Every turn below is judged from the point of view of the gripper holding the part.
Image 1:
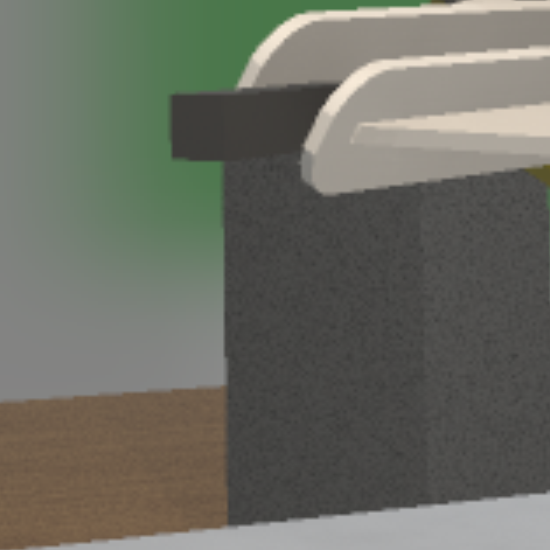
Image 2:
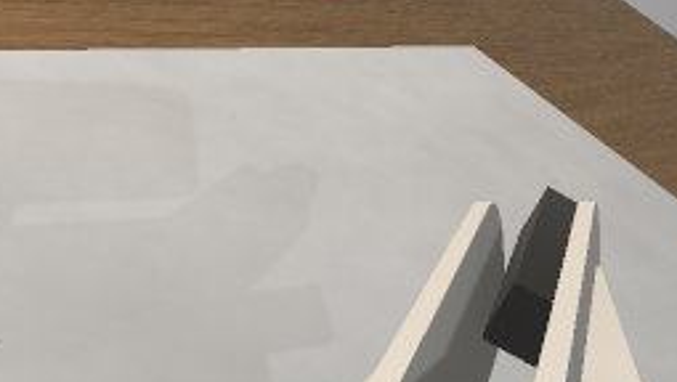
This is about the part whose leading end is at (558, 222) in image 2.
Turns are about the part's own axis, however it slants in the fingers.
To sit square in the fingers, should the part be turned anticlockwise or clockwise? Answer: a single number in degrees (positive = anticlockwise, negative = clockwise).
31.3
